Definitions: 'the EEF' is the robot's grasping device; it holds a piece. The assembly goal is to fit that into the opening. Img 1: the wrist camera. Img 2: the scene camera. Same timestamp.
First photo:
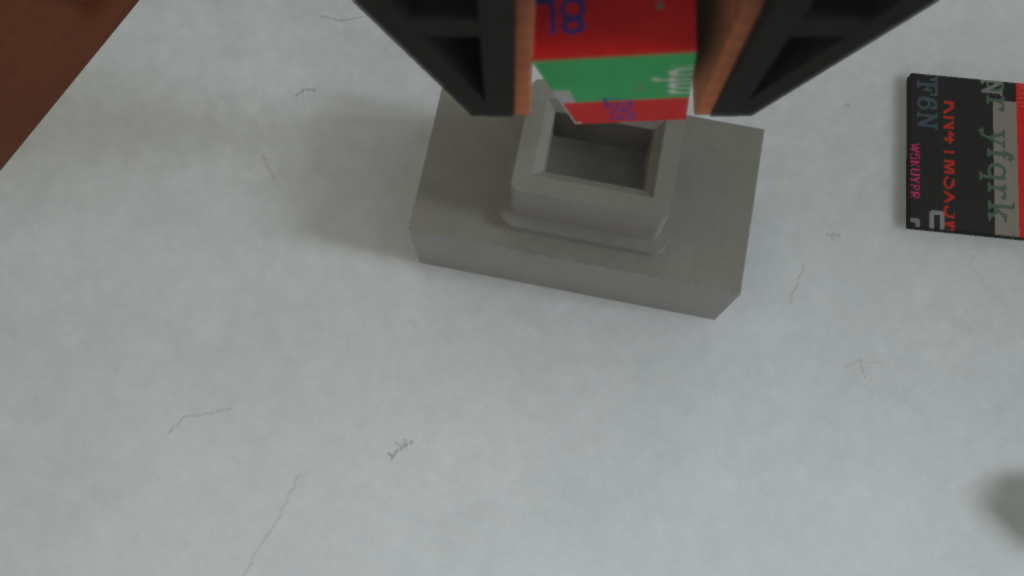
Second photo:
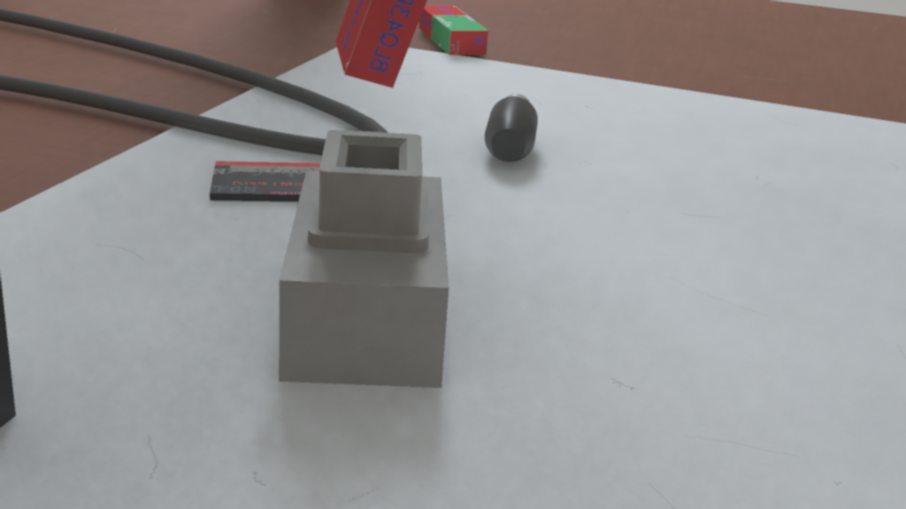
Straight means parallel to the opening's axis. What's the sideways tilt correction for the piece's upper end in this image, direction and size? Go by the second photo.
Left, 17°
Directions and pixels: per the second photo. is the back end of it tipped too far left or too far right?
right
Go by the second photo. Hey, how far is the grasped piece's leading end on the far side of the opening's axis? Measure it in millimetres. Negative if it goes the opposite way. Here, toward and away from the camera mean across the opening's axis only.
+2
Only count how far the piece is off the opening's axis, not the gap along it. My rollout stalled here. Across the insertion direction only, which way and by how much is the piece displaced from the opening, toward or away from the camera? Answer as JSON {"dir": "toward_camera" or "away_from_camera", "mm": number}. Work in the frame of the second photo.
{"dir": "away_from_camera", "mm": 2}
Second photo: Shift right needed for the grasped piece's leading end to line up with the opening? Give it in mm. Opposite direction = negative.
+2
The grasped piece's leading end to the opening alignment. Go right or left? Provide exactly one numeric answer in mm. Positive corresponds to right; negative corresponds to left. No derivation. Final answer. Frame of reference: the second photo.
+2
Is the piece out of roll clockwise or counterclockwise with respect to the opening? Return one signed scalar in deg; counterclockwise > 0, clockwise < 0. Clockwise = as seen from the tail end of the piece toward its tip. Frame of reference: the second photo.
+11
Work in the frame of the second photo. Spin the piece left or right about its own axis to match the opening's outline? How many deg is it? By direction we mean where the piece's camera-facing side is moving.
11° left
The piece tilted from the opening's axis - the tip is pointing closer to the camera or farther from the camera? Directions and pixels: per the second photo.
farther
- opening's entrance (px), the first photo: [599, 146]
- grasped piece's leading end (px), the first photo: [629, 87]
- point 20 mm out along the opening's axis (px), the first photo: [613, 90]
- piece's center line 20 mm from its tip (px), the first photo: [623, 58]
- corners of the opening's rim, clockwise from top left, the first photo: [555, 107], [655, 126], [645, 187], [543, 167]
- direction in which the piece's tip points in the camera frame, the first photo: [0.16, -0.04, 0.99]
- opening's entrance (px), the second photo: [373, 151]
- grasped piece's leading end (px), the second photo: [363, 64]
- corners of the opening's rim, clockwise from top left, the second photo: [348, 137], [399, 140], [399, 167], [344, 164]
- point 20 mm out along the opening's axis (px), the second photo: [377, 51]
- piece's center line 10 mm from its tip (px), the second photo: [381, 17]
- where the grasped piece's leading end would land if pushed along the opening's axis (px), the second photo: [360, 147]
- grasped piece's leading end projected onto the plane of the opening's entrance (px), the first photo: [616, 134]
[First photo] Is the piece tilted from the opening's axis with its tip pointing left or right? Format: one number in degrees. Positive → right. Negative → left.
+5
